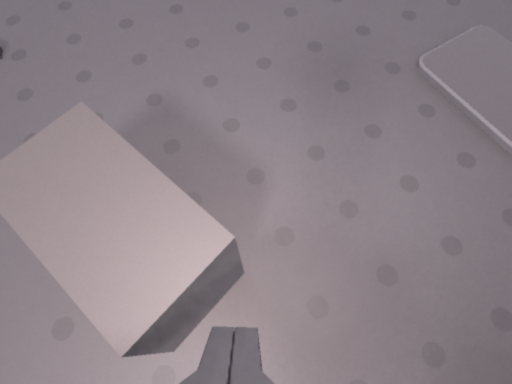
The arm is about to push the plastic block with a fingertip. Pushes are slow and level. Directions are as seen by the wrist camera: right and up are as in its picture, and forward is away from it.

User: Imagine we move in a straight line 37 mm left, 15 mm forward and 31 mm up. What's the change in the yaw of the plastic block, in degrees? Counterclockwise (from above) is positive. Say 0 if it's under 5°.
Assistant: 0

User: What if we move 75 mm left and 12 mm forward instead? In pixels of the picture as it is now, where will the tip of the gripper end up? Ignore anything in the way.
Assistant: (52, 332)

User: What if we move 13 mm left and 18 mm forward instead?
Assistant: (208, 326)

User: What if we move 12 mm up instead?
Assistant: (235, 313)

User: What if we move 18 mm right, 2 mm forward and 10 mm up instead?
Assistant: (283, 318)
